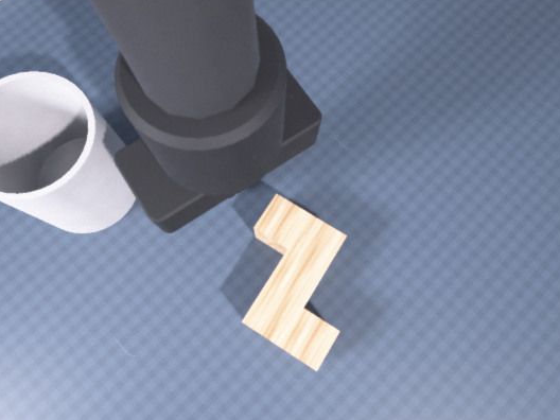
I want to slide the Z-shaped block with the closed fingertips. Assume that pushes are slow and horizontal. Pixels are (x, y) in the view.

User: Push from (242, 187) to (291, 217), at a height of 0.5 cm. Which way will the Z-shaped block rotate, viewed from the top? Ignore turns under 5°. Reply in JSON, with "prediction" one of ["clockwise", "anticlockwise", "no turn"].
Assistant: {"prediction": "clockwise"}
